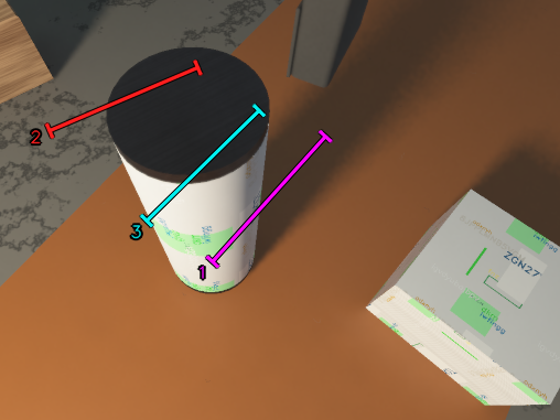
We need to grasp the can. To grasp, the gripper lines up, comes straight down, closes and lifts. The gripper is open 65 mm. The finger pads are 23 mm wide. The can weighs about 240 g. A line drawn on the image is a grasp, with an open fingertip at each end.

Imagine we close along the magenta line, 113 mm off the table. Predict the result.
It slips out as the fingers close.
